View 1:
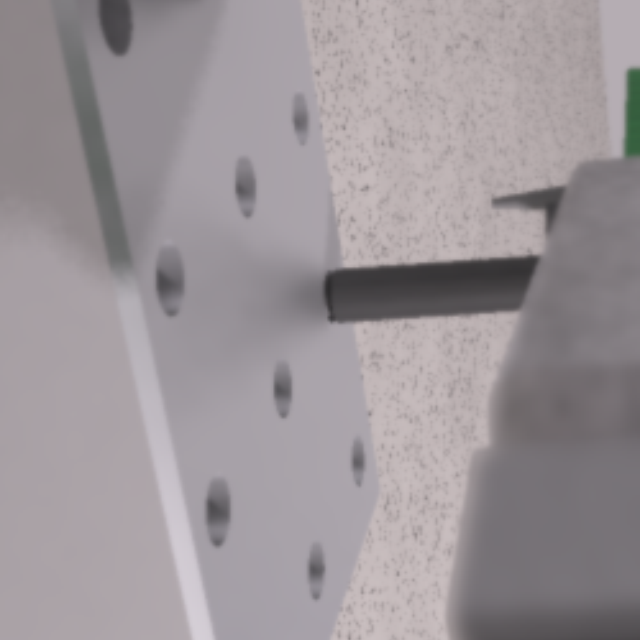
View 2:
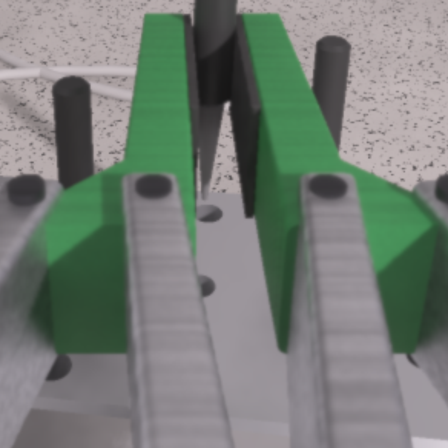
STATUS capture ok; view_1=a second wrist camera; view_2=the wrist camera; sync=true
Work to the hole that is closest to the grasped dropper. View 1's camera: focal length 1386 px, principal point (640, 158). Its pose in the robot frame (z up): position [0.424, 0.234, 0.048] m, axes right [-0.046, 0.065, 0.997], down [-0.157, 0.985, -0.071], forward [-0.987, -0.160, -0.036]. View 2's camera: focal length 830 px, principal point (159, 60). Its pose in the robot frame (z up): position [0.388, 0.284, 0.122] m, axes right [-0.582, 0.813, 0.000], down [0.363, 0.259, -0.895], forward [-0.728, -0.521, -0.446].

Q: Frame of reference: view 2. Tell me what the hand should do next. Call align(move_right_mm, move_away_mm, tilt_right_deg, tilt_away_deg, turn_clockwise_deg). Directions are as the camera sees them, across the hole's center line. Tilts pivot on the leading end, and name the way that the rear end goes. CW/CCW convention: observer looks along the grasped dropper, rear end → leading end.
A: align(-0.7, 8.3, -1, -4, 0)

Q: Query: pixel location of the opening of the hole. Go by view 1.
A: (245, 185)

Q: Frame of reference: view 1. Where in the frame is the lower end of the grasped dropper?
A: (491, 203)

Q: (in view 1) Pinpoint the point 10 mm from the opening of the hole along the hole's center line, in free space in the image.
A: (332, 179)

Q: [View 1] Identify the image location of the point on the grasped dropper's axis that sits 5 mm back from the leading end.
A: (537, 200)

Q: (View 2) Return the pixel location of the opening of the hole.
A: (198, 285)

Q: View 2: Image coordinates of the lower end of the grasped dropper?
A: (204, 199)

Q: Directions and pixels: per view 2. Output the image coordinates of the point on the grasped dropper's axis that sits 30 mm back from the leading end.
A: (212, 55)

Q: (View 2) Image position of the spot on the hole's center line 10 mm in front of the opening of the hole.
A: (199, 249)

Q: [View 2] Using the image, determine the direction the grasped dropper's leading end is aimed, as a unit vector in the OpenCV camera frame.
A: [-0.03, 0.92, 0.38]

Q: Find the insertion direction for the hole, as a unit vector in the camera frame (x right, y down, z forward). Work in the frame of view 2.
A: [0.00, 0.90, 0.45]

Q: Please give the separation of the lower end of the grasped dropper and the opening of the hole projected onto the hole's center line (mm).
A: 29.1 mm

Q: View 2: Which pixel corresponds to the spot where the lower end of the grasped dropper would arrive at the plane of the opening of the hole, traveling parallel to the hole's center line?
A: (201, 313)

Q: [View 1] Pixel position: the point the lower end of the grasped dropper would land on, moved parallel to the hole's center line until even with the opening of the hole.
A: (227, 222)

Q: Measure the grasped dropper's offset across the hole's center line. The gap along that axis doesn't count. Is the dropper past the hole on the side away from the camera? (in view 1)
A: No

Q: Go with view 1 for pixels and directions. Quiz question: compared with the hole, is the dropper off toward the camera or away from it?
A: Toward it
